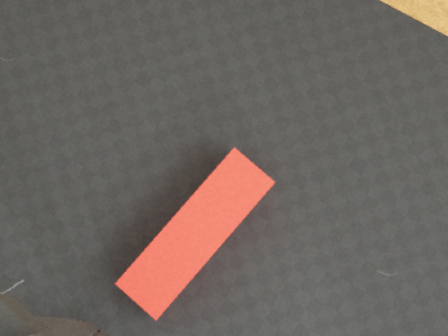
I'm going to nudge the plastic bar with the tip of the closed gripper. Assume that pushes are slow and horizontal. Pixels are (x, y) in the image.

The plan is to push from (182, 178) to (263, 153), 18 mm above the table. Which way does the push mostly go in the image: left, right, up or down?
right

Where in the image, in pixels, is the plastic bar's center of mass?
(195, 233)

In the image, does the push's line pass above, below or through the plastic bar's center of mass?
Above it

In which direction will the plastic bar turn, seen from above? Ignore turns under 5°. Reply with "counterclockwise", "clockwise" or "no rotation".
clockwise
